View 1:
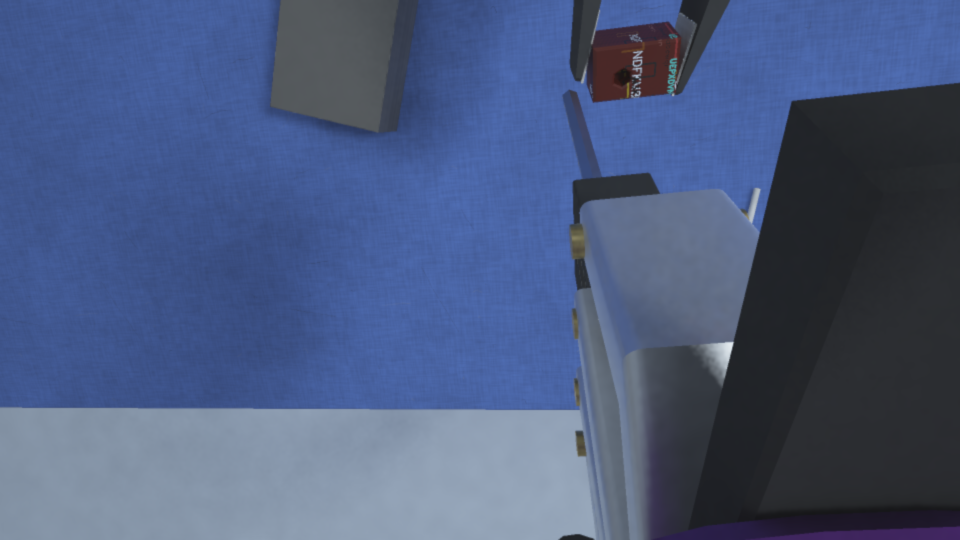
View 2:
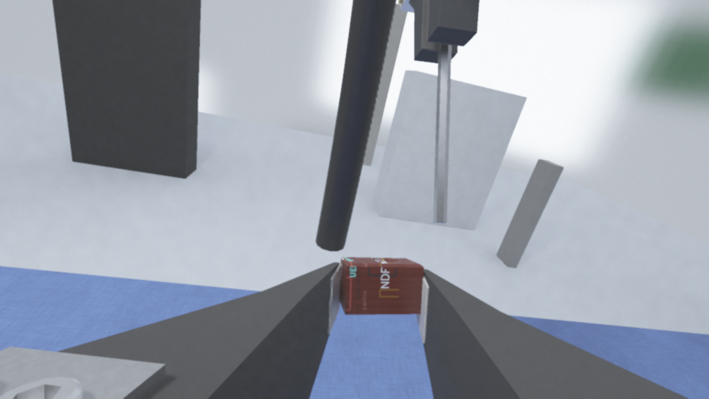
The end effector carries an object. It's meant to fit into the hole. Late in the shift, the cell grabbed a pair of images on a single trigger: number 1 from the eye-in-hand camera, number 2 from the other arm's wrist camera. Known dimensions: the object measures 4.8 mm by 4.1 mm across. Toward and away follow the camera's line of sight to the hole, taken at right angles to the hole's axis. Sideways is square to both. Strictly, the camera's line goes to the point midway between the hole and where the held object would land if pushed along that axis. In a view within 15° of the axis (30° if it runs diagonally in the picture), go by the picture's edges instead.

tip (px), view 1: (569, 97)
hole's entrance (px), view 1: (622, 78)
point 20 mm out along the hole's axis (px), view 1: (635, 106)
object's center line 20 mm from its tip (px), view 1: (578, 128)
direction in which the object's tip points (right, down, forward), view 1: [0.01, -0.64, 0.76]
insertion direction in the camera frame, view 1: [0.01, -0.64, 0.76]
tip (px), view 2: (439, 222)
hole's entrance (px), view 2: (389, 260)
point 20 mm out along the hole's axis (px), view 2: (391, 203)
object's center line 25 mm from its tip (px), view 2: (441, 153)
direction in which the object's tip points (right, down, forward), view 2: [-0.04, 1.00, -0.04]
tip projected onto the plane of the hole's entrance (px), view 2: (438, 261)
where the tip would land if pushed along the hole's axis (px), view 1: (564, 78)
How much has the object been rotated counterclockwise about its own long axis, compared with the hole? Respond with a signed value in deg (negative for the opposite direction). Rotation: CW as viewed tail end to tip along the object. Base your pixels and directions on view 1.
5
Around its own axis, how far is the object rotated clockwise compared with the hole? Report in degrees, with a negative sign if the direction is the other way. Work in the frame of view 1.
-5
